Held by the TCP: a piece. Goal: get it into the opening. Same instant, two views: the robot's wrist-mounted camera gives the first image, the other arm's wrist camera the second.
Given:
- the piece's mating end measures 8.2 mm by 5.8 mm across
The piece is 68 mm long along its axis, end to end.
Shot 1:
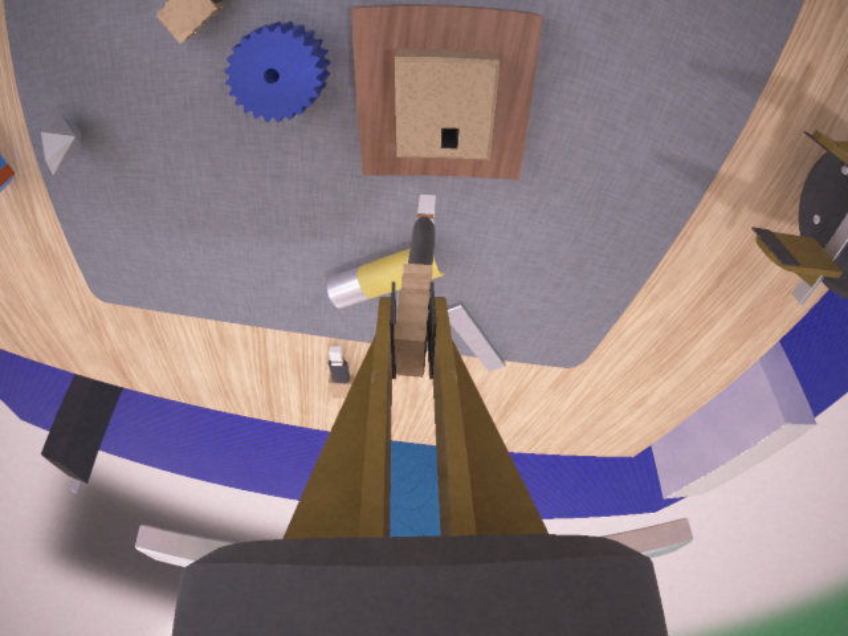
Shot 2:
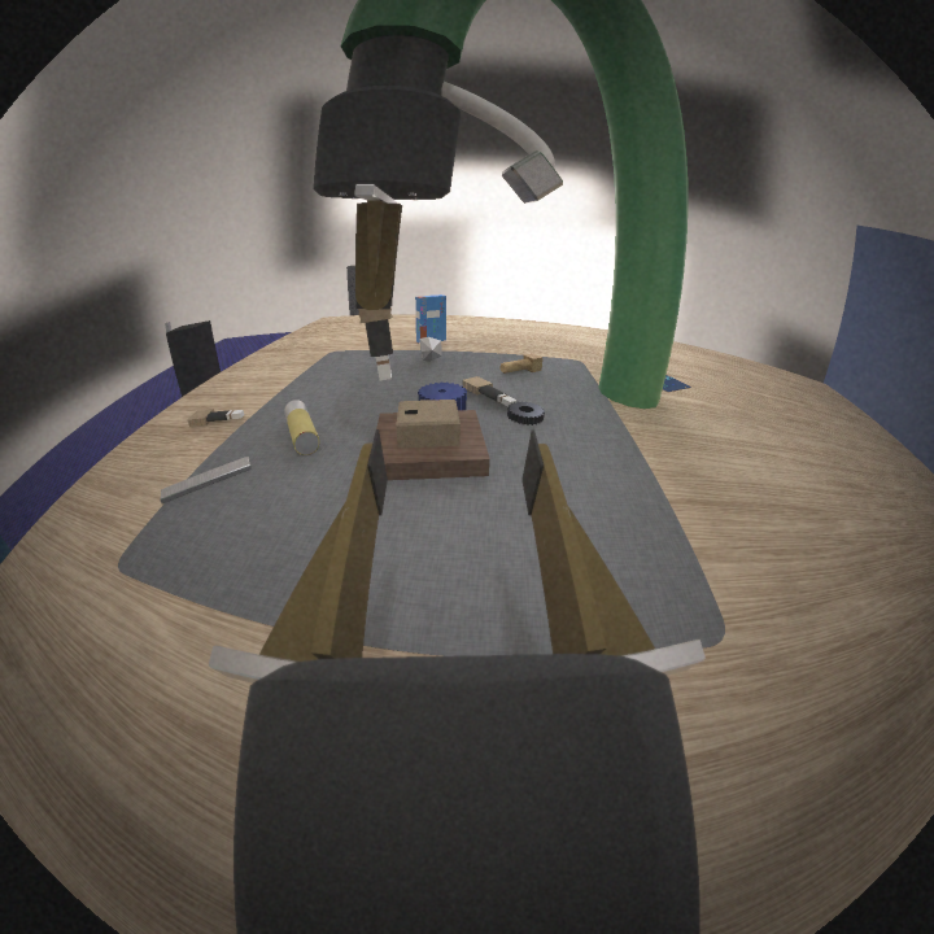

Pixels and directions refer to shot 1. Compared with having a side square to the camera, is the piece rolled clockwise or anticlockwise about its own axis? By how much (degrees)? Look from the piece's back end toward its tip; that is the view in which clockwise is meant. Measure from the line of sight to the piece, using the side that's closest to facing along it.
anticlockwise, 4 deg
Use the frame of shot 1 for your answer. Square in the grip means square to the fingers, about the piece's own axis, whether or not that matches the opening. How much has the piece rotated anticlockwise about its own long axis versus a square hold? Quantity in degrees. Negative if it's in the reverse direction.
1
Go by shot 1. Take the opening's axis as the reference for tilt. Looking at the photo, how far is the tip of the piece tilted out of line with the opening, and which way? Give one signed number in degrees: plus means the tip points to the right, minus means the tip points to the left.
3°
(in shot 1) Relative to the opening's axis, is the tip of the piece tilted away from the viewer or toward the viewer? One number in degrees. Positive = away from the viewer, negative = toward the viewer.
-5
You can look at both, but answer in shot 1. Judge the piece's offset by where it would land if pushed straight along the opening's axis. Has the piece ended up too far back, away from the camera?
Yes
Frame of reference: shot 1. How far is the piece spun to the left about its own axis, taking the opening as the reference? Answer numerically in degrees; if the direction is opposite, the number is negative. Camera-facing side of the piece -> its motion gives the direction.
-1
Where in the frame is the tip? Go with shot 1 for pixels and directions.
[427, 203]
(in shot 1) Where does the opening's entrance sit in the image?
[449, 138]
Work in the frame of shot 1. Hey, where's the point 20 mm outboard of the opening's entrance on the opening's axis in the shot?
[451, 159]
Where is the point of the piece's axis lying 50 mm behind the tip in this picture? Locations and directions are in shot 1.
[415, 307]
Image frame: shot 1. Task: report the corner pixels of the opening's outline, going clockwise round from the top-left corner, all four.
[441, 127], [459, 128], [457, 149], [440, 148]
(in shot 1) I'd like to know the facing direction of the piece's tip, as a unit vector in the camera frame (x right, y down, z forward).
[0.08, -0.82, 0.57]
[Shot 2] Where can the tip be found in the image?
[385, 378]
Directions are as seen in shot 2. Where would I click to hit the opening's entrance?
[411, 412]
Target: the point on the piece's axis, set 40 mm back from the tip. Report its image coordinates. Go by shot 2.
[377, 323]
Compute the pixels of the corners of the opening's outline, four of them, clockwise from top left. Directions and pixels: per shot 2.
[404, 410], [417, 409], [417, 414], [404, 414]
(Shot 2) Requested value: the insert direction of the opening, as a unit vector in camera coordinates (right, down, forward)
[-0.03, 0.82, 0.57]
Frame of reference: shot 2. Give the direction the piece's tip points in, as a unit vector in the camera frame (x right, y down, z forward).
[0.08, 0.85, 0.53]
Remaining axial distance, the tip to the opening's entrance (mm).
23.2 mm
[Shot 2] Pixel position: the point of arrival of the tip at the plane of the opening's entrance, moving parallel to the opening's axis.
[388, 408]
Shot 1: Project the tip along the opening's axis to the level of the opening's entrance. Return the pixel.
[428, 174]
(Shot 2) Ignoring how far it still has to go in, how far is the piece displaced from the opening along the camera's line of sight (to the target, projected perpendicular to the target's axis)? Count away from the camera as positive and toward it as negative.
+9.7 mm
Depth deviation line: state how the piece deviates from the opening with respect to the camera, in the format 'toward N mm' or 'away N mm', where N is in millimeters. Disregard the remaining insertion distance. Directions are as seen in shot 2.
away 9.7 mm
